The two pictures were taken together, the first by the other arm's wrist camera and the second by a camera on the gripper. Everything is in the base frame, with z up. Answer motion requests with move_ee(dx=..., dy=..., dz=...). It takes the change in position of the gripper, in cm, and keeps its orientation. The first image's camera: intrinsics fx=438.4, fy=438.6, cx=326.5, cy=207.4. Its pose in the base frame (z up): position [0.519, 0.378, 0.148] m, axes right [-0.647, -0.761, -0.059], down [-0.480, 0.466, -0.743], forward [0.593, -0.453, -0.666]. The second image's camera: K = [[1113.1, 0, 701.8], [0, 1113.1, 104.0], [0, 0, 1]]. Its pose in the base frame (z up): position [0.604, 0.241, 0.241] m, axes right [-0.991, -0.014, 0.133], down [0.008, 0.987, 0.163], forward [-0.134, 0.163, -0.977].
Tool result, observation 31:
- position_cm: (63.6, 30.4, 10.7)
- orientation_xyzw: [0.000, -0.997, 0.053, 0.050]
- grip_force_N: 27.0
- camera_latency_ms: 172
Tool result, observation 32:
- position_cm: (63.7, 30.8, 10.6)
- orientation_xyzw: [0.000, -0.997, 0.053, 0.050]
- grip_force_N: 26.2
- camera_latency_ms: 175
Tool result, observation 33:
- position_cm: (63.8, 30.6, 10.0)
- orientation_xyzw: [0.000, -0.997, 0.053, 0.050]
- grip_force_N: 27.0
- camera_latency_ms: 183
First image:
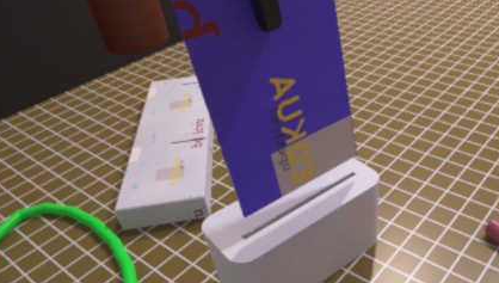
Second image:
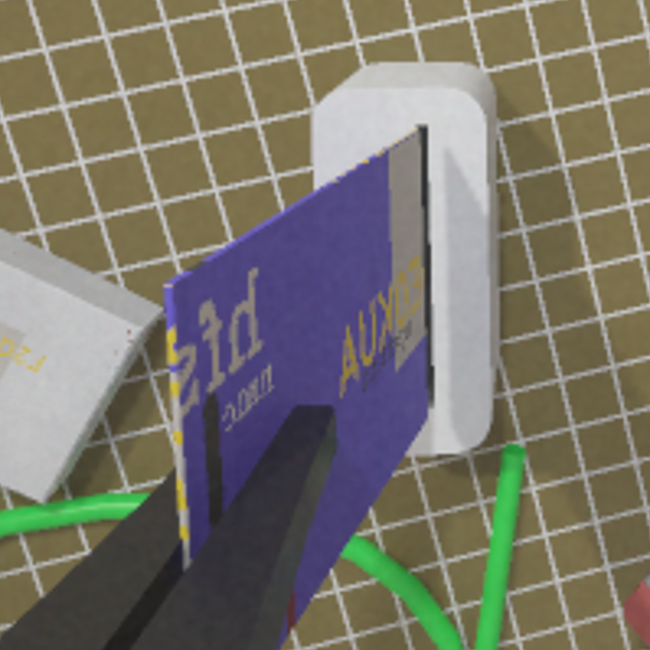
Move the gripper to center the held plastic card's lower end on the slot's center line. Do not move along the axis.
move_ee(dx=0.0, dy=0.2, dz=0.0)
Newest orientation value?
[0.000, -0.997, 0.053, 0.050]
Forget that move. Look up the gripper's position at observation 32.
(63.7, 30.8, 10.6)
